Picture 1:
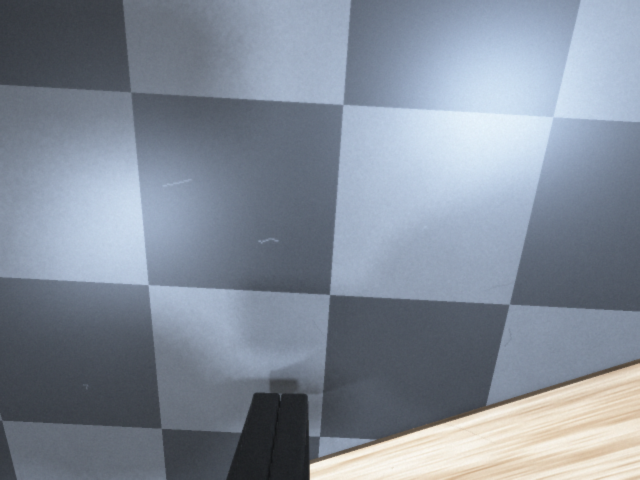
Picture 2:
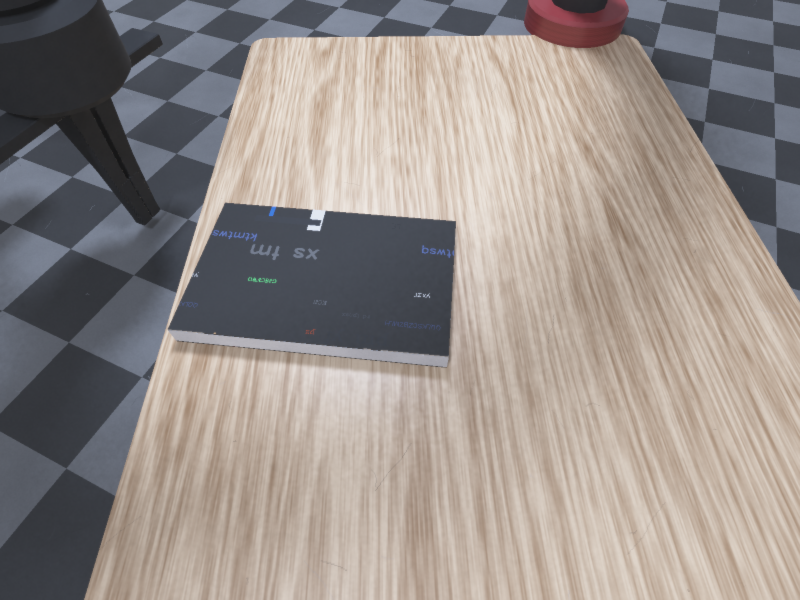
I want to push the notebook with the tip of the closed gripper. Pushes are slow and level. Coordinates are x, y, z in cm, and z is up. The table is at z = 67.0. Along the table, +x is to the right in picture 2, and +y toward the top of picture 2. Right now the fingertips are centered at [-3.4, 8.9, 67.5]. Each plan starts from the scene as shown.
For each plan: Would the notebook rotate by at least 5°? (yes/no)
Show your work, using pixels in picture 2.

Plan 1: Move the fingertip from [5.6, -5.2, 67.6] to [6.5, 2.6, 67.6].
Center of mass: [325, 277]
Path: [253, 441] to [294, 298]
Looking along the push, its line passes 1.4 cm left of the center of mass.
Pushing on the left turns it clockwise.
Answer: yes

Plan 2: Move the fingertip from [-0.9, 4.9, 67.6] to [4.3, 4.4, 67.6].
Center of mass: [325, 277]
Path: [170, 264] to [260, 272]
Looking along the push, its line passes 0.1 cm right of the center of mass.
That leaves almost no lever to turn it.
Answer: no

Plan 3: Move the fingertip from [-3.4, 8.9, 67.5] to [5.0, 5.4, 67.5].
Center of mass: [325, 277]
Path: [148, 216] to [275, 258]
Looking along the push, its line passes 0.2 cm left of the center of mass.
That leaves almost no lever to turn it.
Answer: no

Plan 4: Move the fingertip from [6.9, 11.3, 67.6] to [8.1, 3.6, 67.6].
Center of mass: [325, 277]
Path: [318, 188] to [325, 282]
The line of the push goes through the center of mass.
That leaves almost no lever to turn it.
Answer: no

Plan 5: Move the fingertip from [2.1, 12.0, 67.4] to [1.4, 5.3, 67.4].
Center of mass: [325, 277]
Path: [247, 182] to [213, 261]
Looking along the push, its line passes 6.7 cm right of the center of mass.
Pushing on the right turns it counterclockwise.
Answer: yes

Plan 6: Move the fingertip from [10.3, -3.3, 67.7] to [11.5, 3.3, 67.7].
Center of mass: [325, 277]
Path: [360, 400] to [386, 287]
Looking along the push, its line passes 3.5 cm right of the center of mass.
Pushing on the right turns it counterclockwise.
Answer: yes

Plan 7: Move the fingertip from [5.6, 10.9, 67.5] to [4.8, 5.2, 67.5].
Center of mass: [325, 277]
Path: [297, 193] to [272, 261]
Looking along the push, its line passes 3.3 cm right of the center of mass.
Pushing on the right turns it counterclockwise.
Answer: yes

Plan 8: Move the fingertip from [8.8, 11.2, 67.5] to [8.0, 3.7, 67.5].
Center of mass: [325, 277]
Path: [347, 190] to [324, 283]
The line of the push goes through the center of mass.
That leaves almost no lever to turn it.
Answer: no
